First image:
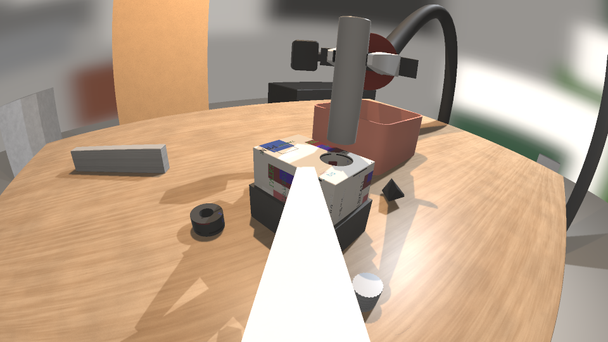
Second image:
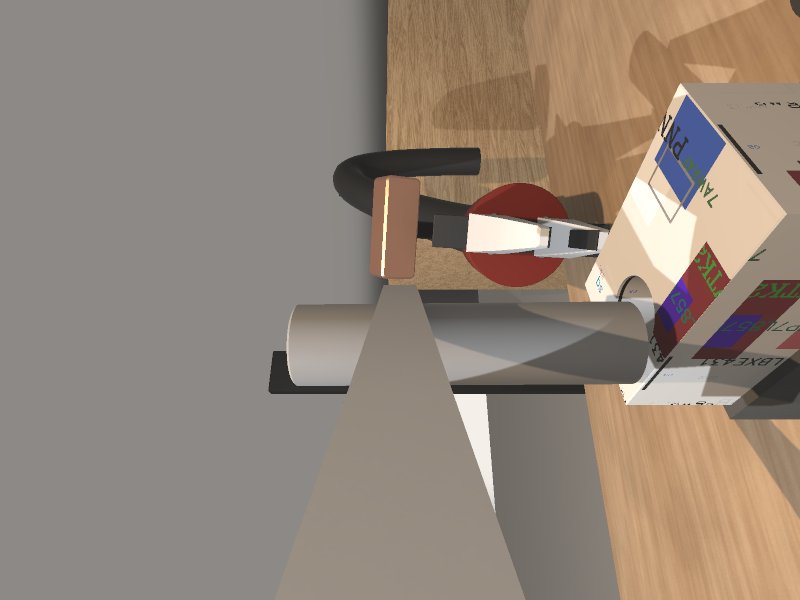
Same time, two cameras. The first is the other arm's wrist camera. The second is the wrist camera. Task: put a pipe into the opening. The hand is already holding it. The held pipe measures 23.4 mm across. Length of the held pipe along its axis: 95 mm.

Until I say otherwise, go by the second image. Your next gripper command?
Shift the pipe 8 mm toward the top of the picture and 16 mm to the far side. Then guide it straight in.
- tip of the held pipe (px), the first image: (341, 139)
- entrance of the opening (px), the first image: (336, 158)
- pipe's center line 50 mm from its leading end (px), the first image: (349, 77)
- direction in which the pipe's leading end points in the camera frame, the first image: [-0.07, 0.88, 0.46]
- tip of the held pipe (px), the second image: (627, 342)
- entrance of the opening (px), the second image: (632, 315)
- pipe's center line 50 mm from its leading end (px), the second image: (451, 343)
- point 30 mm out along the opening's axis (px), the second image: (539, 315)
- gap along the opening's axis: 10 mm
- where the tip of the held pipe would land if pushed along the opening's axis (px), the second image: (661, 342)
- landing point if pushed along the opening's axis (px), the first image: (339, 150)
